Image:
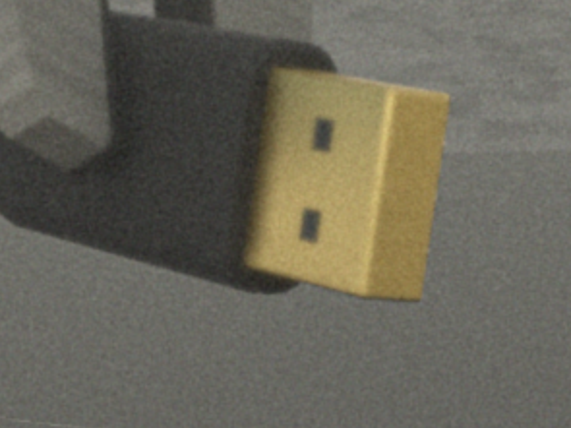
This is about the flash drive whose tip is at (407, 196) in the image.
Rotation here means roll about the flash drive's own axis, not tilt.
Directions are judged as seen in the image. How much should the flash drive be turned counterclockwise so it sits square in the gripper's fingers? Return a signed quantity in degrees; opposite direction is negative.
-18.7

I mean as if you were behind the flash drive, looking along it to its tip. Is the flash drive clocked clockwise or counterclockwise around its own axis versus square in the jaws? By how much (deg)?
Clockwise, 18.7°

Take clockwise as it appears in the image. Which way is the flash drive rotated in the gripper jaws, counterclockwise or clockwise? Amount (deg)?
Counterclockwise, 18.7°

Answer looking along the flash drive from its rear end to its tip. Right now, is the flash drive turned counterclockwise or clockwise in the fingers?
Clockwise
